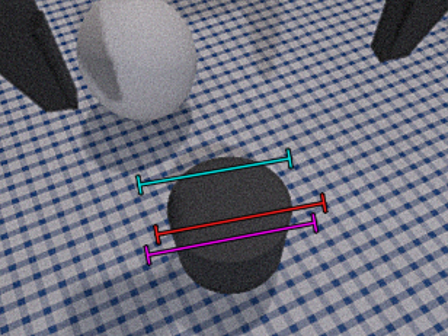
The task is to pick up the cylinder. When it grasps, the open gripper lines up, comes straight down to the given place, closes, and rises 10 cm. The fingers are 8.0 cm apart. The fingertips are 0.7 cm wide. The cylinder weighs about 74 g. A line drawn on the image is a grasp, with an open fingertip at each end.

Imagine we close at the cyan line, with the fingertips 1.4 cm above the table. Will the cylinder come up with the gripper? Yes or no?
No
